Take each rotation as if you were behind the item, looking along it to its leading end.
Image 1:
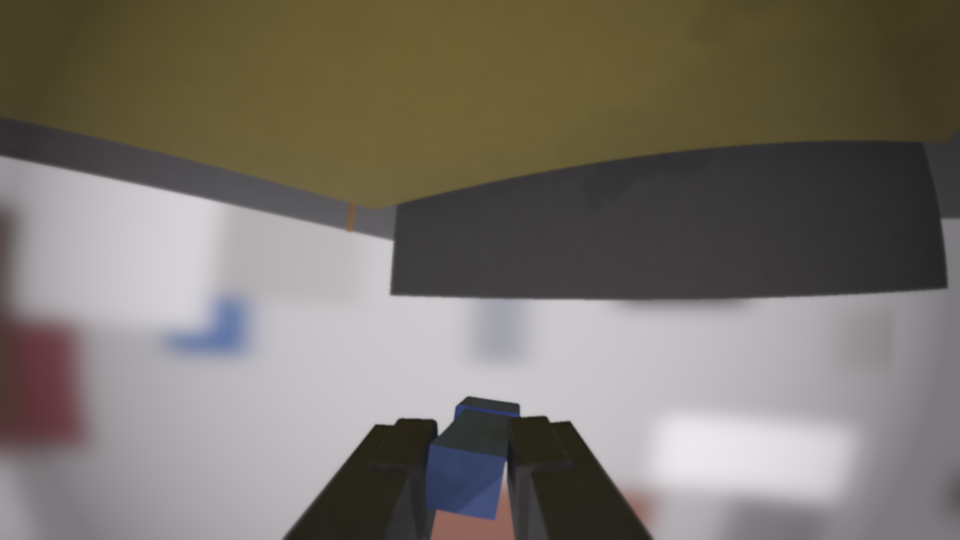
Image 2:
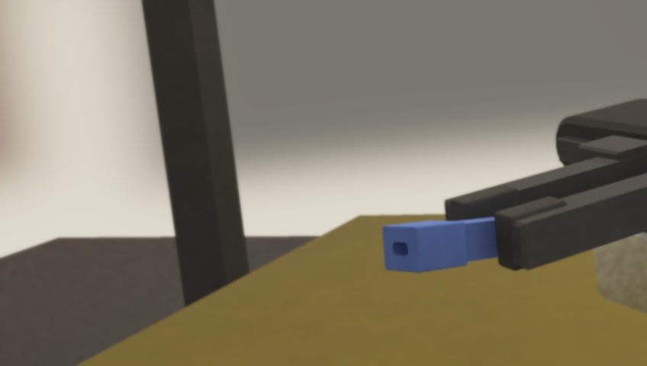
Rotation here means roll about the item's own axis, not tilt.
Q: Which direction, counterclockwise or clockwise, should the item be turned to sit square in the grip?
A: counterclockwise
